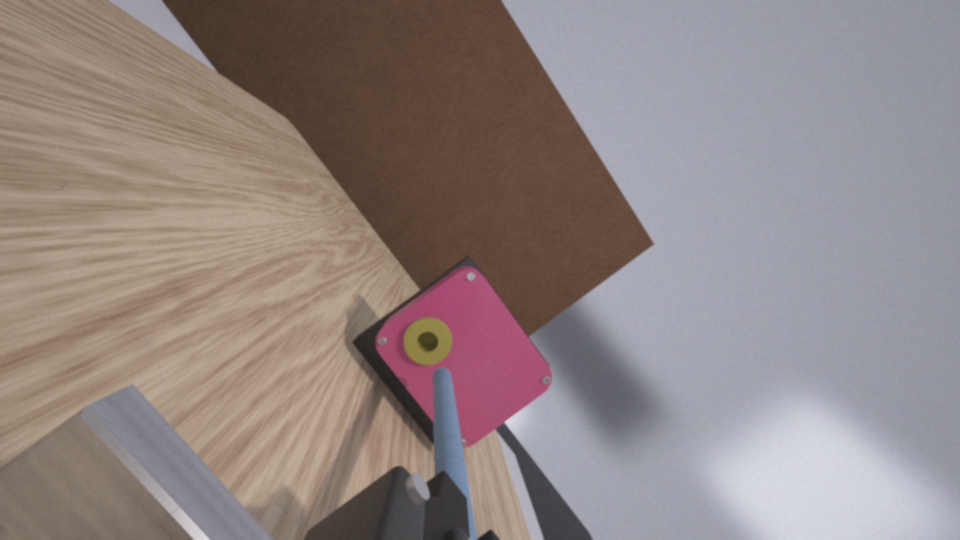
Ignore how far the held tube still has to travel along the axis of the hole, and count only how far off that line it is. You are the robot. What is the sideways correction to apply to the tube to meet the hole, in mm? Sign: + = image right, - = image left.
-8.4 mm
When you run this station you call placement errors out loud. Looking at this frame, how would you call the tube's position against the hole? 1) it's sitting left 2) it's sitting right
2
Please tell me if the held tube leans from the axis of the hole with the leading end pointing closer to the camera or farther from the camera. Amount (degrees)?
Farther, 2°
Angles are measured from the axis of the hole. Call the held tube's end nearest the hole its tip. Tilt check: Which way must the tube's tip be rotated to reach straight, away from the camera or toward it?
The tip must be rotated 2° toward the camera.
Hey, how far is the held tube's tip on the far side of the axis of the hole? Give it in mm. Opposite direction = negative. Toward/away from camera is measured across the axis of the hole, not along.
12.8
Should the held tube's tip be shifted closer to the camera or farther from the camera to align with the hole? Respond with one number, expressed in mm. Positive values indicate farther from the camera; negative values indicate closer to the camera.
-12.8
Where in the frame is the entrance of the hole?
(427, 342)
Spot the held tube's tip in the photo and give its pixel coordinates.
(441, 376)
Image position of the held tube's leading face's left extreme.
(432, 376)
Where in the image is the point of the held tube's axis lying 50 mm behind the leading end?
(445, 422)
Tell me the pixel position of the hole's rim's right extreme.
(438, 342)
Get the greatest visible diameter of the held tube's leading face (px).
18 px
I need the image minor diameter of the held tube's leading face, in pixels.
18 px
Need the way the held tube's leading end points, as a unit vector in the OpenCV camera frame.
[-0.12, -0.06, 0.99]
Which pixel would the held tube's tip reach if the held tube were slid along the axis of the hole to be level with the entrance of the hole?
(441, 367)
